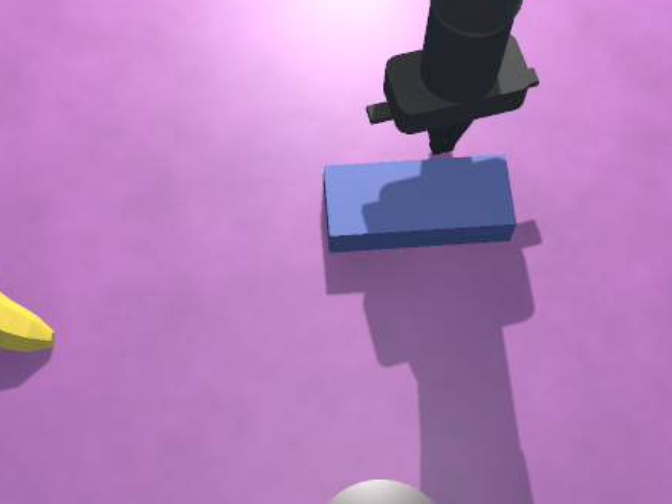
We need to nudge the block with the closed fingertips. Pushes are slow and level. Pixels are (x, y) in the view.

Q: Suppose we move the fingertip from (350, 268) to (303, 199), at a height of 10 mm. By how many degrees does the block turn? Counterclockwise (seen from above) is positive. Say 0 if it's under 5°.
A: -27
